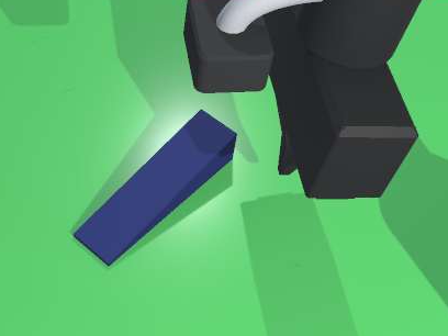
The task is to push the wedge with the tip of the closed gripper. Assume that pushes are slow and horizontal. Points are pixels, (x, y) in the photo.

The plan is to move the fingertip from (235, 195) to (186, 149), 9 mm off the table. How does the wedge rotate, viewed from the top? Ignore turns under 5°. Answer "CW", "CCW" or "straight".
CCW
